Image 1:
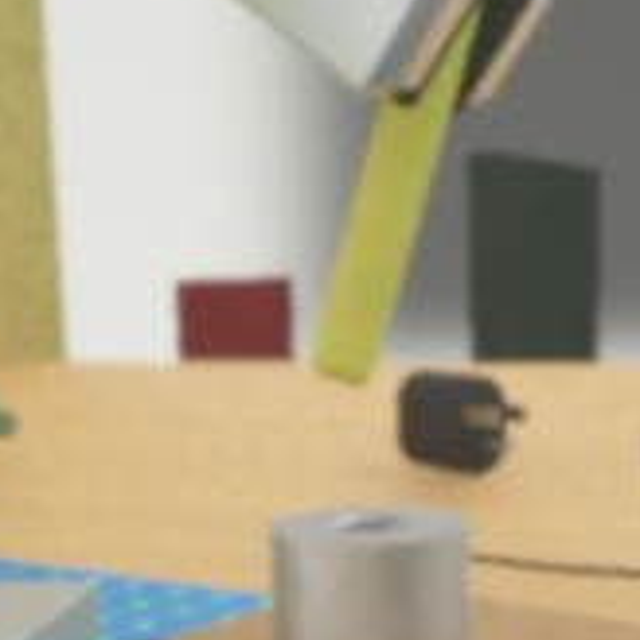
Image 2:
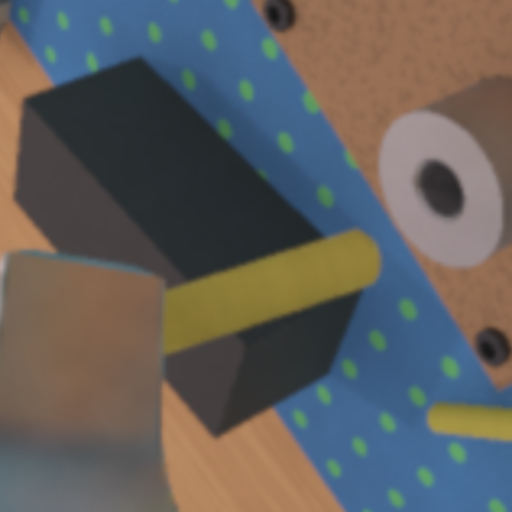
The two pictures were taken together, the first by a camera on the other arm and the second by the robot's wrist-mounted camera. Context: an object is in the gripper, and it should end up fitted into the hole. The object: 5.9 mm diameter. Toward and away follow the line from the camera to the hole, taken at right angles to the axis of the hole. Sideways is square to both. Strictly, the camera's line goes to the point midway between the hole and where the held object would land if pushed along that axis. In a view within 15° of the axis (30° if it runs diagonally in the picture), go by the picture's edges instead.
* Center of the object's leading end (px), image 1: (337, 381)
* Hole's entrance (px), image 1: (369, 523)
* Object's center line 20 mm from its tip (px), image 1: (399, 164)
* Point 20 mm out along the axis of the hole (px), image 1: (363, 301)
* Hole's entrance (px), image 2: (438, 190)
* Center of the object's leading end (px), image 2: (372, 253)
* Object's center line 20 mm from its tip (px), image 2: (190, 314)
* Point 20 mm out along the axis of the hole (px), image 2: (305, 260)
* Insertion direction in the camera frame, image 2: [0.80, -0.32, 0.51]
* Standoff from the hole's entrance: 12.9 mm
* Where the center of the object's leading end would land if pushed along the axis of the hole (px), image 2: (455, 208)
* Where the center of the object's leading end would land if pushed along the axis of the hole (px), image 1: (341, 521)

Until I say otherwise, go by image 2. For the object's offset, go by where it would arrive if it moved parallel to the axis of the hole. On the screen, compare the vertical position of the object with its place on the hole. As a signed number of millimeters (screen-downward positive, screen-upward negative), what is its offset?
+2.5 mm

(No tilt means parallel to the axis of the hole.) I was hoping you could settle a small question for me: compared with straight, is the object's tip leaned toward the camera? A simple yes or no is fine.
Yes

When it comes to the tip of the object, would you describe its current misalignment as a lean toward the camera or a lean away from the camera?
Toward

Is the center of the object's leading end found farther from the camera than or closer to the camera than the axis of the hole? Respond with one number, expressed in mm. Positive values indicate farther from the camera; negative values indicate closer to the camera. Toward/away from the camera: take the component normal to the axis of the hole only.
-1.1

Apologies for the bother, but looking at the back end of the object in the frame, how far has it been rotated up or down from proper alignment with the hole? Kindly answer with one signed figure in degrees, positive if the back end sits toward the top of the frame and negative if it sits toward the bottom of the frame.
+8°

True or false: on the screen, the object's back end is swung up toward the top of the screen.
True
